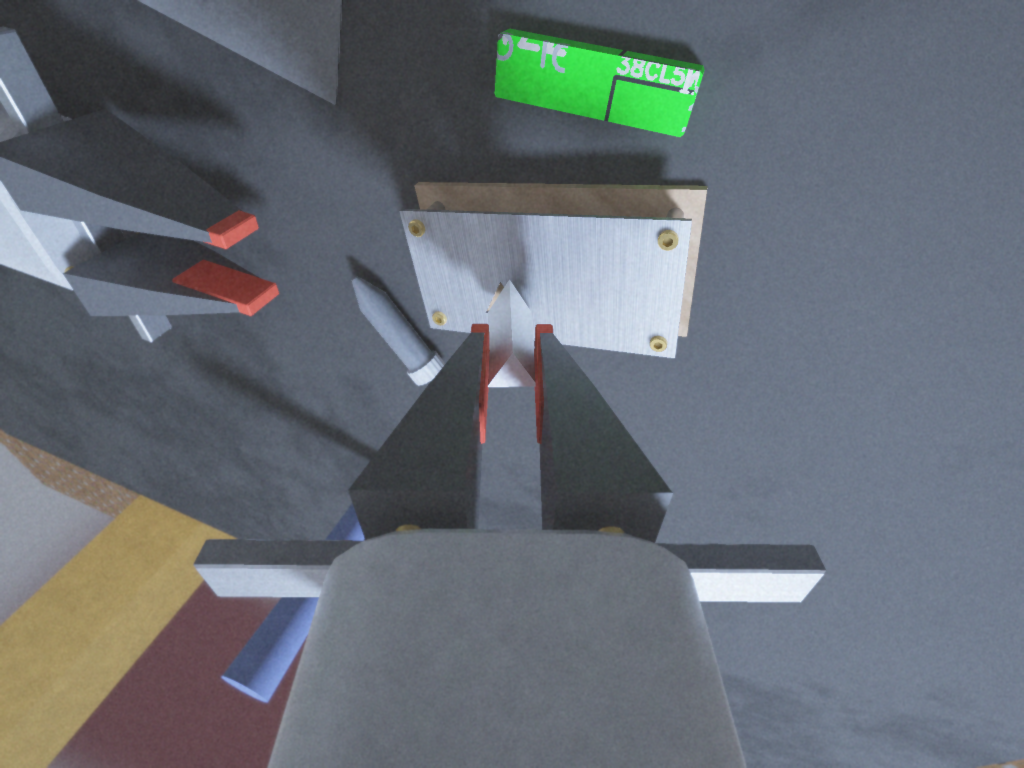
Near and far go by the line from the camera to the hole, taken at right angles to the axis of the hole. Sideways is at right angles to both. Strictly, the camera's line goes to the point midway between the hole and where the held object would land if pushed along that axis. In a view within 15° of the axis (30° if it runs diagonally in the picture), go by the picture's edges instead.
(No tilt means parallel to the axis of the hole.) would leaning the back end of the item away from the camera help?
yes

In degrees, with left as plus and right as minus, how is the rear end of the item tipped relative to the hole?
-19°

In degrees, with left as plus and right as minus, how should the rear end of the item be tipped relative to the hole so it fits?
+19°

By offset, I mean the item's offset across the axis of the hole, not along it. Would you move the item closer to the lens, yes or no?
No

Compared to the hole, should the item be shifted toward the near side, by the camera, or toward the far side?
Toward the far side, 5.7 mm.

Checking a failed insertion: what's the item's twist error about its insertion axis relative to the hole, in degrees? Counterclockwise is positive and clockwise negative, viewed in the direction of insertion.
-7°

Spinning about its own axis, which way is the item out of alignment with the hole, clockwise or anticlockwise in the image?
It's out clockwise.

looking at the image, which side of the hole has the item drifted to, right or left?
right

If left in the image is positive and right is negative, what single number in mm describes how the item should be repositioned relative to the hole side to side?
+1.1 mm
